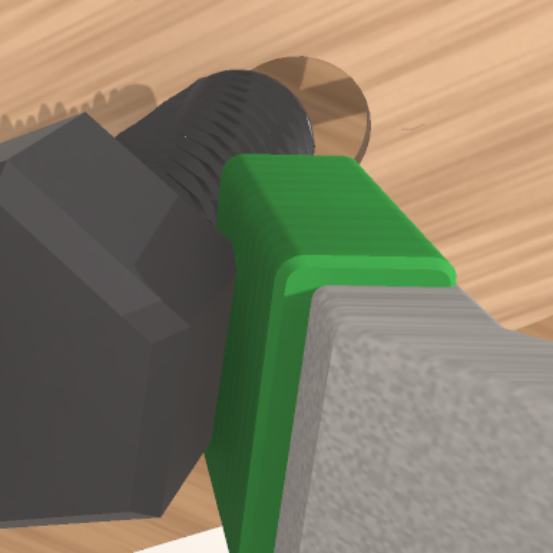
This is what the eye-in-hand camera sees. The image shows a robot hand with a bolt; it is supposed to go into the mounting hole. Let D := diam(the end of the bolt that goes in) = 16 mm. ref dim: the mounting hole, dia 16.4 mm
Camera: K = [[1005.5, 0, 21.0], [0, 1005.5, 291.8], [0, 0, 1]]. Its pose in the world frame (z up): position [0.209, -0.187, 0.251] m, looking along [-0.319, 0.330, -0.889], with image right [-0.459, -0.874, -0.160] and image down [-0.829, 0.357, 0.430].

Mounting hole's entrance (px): (291, 132)
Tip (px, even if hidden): (241, 141)
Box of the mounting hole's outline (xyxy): [213, 56, 370, 203]
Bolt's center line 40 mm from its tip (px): (67, 301)
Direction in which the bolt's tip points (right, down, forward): [0.49, -0.41, 0.77]
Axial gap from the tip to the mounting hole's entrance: 4.5 mm
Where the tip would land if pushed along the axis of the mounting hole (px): (240, 129)
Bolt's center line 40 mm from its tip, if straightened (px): (261, 314)
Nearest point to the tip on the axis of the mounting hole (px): (294, 144)

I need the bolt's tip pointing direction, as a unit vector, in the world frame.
[-0.13, -0.32, -0.94]

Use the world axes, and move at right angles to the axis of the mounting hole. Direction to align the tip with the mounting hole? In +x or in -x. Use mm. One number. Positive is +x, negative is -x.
-2.6

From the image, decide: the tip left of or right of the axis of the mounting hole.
Left

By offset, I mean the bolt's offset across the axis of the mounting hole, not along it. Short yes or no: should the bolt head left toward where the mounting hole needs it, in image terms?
No

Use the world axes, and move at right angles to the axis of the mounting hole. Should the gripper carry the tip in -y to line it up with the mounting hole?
Yes

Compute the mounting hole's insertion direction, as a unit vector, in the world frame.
[0.00, 0.00, -1.00]

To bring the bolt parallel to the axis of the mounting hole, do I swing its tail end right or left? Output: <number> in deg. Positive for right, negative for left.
+20

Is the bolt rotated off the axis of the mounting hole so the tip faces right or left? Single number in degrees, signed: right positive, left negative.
+20

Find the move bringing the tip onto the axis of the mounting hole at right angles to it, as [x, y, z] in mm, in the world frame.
[-2.6, -4.7, 0.0]

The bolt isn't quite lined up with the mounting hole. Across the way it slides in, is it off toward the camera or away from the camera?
toward

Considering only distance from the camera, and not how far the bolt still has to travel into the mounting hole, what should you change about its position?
Move it farther from the camera
